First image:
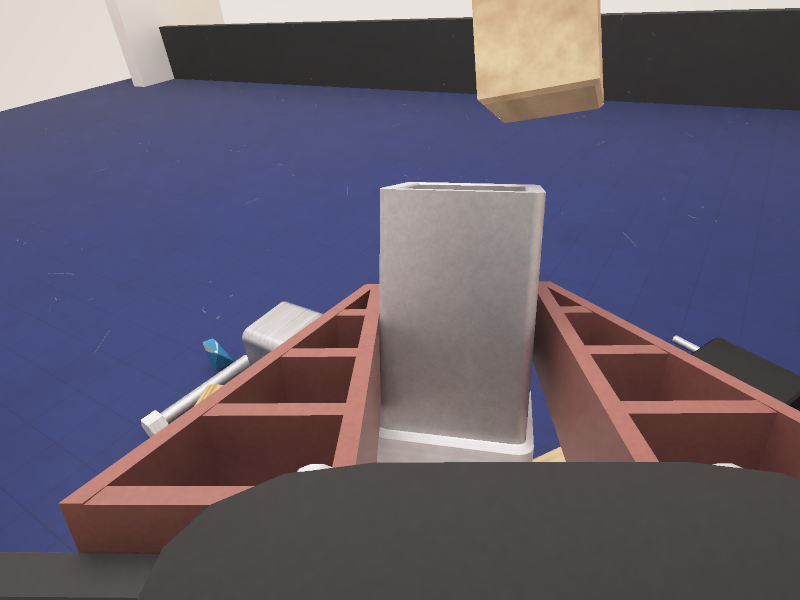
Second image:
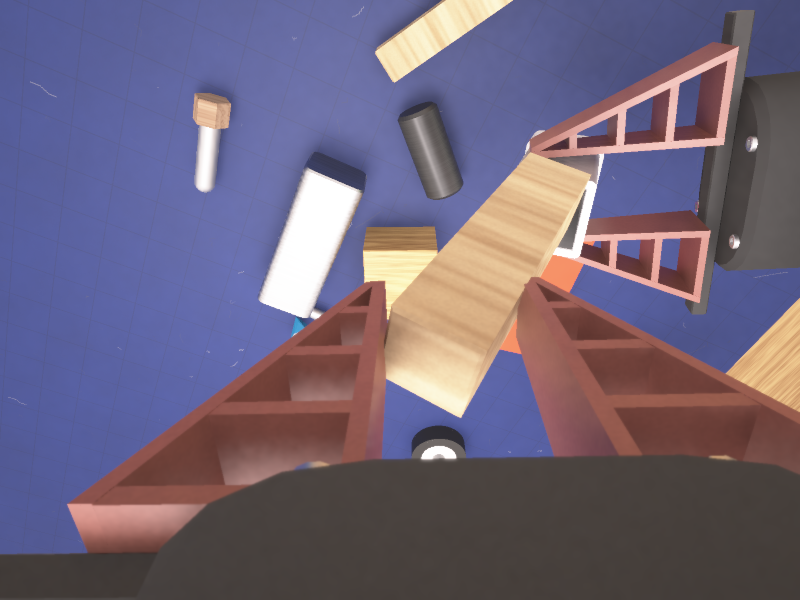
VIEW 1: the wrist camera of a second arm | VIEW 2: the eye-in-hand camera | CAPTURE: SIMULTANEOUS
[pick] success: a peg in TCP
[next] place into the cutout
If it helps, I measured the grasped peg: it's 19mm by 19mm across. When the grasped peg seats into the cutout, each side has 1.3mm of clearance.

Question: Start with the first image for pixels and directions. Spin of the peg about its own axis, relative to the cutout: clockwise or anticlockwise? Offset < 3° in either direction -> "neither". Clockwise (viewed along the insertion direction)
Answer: Clockwise

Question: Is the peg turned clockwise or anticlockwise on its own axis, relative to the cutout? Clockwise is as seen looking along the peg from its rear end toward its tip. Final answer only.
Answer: Clockwise

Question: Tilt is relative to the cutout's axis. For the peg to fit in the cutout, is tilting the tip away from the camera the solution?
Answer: Yes

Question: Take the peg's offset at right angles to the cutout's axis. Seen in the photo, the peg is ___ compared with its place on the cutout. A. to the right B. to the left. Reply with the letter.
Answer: A

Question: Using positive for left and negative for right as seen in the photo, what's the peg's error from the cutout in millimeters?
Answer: -12.9 mm

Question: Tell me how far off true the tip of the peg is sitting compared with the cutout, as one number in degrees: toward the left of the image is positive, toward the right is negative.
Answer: -6.4°

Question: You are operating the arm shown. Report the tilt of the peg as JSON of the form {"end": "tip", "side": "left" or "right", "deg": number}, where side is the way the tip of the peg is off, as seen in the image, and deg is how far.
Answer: {"end": "tip", "side": "right", "deg": 6.4}

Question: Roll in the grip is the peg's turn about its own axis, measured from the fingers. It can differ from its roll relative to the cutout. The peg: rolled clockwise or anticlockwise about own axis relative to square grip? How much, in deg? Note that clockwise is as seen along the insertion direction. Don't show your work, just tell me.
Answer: Clockwise, 13.1°

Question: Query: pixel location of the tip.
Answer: [544, 106]

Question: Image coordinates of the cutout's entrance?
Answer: [466, 186]

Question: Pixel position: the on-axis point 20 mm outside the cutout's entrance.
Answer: [471, 72]

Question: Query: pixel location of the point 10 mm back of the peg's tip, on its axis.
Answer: [541, 47]

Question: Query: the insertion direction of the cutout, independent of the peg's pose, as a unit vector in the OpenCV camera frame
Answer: [-0.01, 0.97, 0.25]

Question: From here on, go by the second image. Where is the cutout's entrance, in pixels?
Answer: [546, 215]

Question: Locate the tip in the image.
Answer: [549, 190]

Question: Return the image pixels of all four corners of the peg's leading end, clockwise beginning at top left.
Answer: [532, 154], [588, 175], [566, 224], [515, 204]

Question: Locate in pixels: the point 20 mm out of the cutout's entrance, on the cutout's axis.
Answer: [539, 235]

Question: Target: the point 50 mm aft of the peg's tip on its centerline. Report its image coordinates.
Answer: [495, 267]

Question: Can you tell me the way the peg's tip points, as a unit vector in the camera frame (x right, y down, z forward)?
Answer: [0.47, -0.51, 0.72]

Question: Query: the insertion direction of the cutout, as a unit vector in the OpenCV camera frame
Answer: [0.34, -0.44, 0.83]

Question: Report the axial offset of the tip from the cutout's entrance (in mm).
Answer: 14.1 mm

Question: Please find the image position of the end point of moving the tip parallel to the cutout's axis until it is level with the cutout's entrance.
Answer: [554, 178]

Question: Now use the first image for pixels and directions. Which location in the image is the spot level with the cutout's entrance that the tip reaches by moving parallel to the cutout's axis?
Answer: [537, 188]
